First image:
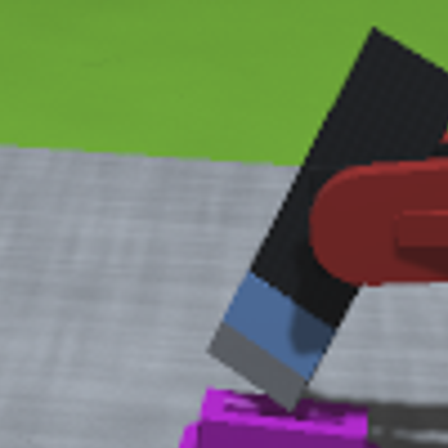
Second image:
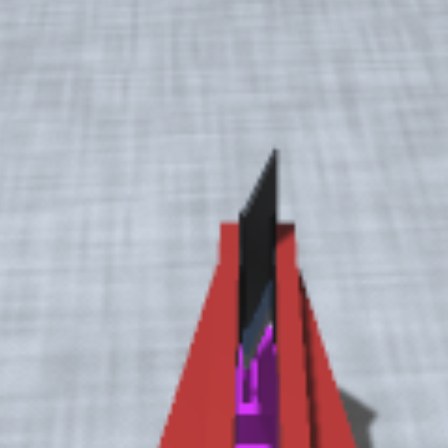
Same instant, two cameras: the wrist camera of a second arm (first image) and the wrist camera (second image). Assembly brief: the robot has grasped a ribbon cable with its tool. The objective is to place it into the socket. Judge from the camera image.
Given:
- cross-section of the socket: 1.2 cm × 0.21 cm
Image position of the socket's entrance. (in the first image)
(284, 412)
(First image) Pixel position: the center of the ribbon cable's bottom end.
(250, 380)
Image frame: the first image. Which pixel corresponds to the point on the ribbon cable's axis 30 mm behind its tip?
(384, 126)
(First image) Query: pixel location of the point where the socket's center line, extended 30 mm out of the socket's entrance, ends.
(312, 132)
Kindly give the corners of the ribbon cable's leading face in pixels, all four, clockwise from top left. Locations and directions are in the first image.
(205, 351), (210, 349), (295, 408), (290, 411)
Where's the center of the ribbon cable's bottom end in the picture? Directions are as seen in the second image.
(260, 334)
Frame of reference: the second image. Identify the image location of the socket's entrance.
(250, 368)
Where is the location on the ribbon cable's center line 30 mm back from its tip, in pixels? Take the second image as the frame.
(260, 214)
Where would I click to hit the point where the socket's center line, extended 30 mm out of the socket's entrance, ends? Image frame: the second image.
(248, 188)
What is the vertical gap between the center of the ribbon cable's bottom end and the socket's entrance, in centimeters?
0.25 cm
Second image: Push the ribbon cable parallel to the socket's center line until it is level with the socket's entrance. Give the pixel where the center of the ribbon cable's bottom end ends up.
(260, 349)
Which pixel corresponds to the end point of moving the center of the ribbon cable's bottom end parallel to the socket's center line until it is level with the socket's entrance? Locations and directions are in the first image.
(248, 401)
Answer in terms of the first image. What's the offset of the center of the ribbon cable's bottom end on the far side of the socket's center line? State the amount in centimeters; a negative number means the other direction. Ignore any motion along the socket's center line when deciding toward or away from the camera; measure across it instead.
0.16
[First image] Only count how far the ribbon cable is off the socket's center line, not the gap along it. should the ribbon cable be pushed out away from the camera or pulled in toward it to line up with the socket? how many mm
pulled in toward the camera, 1.6 mm
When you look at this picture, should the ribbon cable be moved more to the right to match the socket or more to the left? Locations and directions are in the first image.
right
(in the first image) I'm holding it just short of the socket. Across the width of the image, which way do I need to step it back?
To the right.
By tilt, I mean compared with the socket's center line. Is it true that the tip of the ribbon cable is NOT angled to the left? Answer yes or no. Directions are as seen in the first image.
no
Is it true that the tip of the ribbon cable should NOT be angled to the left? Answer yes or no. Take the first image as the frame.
yes
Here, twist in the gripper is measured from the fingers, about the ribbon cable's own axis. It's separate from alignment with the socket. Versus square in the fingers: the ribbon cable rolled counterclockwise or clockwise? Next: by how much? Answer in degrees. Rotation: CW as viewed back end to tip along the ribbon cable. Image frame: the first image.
clockwise, 23.9°
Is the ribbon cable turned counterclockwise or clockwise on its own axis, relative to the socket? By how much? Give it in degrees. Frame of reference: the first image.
clockwise, 23.9°
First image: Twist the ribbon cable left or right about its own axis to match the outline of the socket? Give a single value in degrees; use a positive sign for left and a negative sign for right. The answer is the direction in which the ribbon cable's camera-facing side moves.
-23.9
